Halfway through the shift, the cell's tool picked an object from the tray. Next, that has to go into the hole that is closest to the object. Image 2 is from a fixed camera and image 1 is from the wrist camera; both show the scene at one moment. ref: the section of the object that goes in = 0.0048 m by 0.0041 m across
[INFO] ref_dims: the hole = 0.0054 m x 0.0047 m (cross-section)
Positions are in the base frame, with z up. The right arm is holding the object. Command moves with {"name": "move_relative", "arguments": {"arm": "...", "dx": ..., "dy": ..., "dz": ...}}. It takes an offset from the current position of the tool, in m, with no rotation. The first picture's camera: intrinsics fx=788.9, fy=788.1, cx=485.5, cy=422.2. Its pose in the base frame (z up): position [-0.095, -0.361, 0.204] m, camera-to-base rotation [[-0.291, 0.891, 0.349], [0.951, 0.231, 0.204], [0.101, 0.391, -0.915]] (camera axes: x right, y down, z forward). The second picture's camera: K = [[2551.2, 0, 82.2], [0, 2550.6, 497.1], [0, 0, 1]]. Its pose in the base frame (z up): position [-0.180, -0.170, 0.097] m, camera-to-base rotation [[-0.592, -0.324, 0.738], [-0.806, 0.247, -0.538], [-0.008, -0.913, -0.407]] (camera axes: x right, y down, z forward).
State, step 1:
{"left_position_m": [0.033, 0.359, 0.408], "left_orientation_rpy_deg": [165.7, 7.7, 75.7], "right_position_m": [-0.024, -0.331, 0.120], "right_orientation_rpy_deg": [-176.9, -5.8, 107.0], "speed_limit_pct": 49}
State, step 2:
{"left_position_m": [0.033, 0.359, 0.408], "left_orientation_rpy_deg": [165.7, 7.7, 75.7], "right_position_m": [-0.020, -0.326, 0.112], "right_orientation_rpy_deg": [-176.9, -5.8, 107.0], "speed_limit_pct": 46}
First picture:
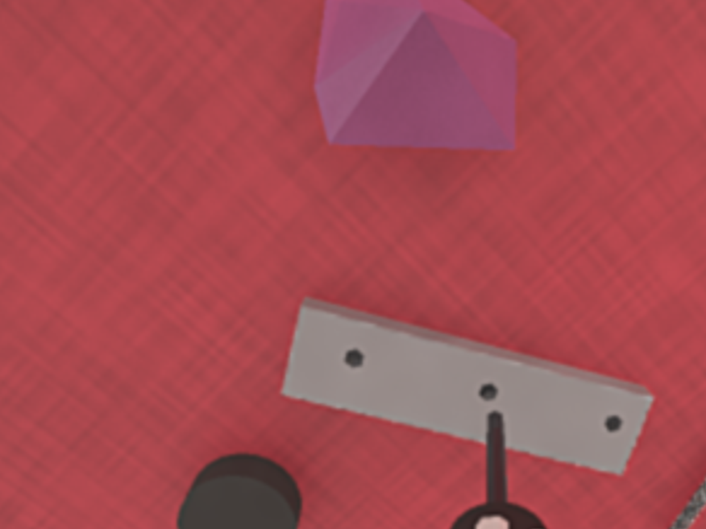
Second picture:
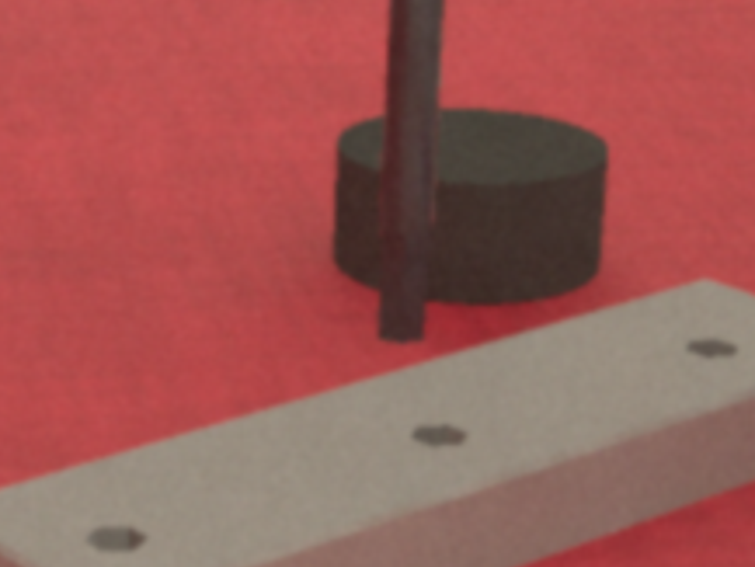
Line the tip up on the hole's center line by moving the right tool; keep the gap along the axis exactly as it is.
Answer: {"name": "move_relative", "arguments": {"arm": "right", "dx": -0.004, "dy": -0.002, "dz": 0.000}}

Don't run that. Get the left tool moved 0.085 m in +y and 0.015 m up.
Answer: {"name": "move_relative", "arguments": {"arm": "left", "dx": 0.000, "dy": 0.085, "dz": 0.015}}

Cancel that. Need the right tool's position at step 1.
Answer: [-0.024, -0.331, 0.120]
